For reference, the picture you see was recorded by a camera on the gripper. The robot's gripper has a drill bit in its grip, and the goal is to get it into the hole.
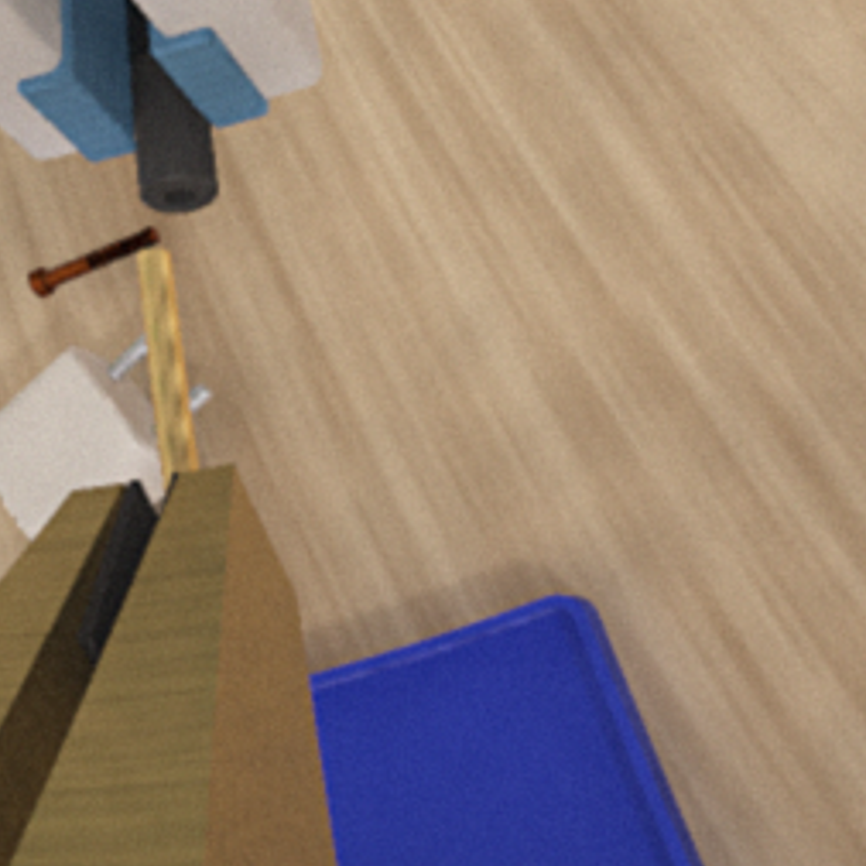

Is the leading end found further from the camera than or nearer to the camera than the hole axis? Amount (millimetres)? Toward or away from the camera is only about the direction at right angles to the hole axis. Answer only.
Nearer, 7.6 mm
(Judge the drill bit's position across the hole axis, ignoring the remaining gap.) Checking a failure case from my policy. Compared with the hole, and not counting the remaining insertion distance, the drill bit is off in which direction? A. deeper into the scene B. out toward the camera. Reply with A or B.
B
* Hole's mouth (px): (179, 197)
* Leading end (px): (153, 253)
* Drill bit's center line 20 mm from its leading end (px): (177, 452)
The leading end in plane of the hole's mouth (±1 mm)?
No
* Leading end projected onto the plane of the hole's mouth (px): (145, 162)
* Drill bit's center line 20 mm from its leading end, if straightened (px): (174, 455)
